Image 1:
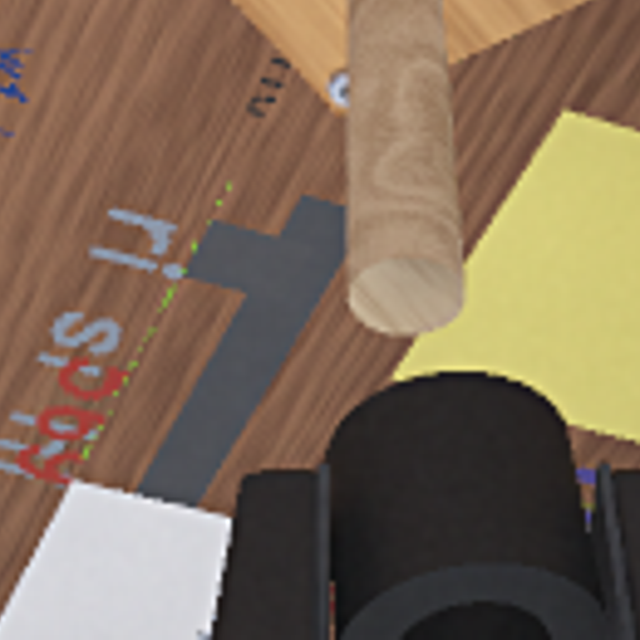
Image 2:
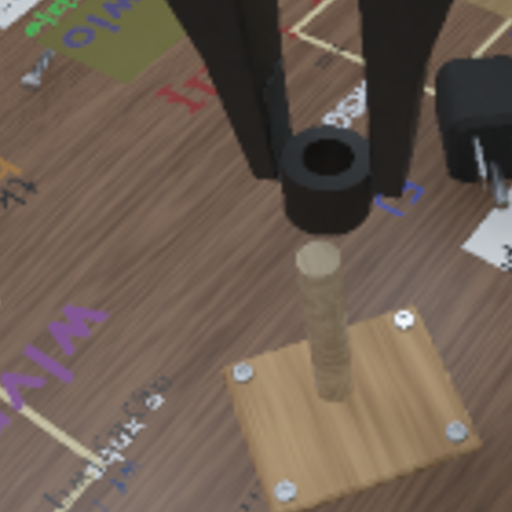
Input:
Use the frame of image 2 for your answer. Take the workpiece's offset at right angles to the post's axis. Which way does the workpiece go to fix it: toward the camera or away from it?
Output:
Toward the camera, 2.3 mm.
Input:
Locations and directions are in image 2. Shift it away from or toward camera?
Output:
Toward
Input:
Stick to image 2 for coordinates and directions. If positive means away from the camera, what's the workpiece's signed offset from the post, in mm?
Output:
+2.3 mm
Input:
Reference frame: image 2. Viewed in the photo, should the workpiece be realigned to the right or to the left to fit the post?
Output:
Left
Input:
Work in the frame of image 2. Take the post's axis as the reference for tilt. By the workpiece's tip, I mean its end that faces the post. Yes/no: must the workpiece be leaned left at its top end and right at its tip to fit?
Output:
yes
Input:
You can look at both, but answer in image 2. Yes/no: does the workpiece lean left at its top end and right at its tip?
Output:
no
